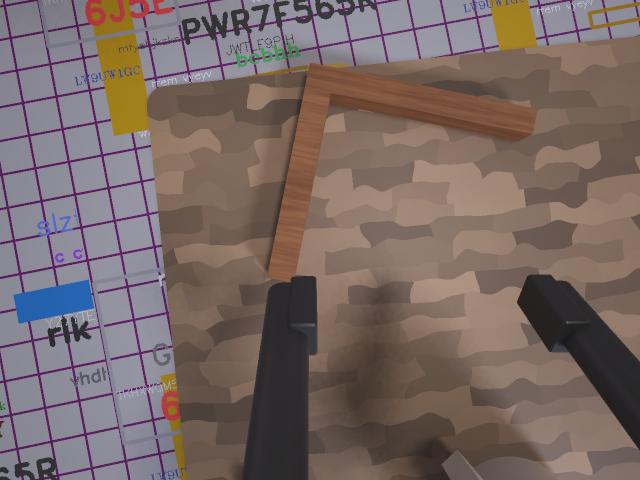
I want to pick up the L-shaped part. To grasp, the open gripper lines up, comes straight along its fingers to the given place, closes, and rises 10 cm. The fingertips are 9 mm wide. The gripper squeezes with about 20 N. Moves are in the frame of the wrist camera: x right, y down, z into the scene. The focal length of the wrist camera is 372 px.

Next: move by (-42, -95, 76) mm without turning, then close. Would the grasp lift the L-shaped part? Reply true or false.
false

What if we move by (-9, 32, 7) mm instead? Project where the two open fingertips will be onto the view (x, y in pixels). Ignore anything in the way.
(288, 386) and (481, 383)
